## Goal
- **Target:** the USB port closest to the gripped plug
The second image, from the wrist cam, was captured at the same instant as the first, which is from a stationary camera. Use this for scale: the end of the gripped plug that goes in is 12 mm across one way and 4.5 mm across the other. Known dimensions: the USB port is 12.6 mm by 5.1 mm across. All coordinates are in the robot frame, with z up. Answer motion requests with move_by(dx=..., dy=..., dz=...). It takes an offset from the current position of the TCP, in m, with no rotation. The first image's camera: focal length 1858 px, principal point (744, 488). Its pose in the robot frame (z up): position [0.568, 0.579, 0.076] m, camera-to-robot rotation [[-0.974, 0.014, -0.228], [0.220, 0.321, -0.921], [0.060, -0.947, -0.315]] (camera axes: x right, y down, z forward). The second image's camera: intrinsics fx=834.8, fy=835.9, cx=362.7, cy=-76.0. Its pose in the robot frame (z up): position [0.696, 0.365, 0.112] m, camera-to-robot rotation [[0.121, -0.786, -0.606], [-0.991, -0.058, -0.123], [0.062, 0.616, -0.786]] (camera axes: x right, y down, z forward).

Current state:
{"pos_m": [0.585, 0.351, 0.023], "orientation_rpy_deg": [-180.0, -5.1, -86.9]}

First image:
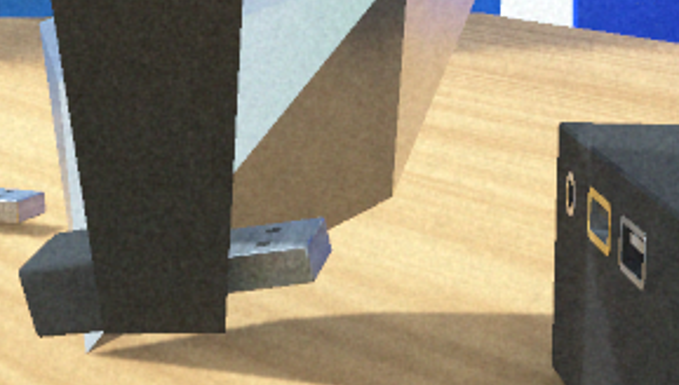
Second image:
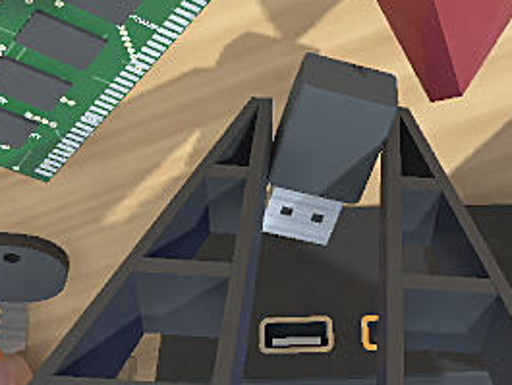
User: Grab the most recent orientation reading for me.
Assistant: [-180.0, -5.1, -86.9]
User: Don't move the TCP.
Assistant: move_by(dx=0.000, dy=0.000, dz=0.000)
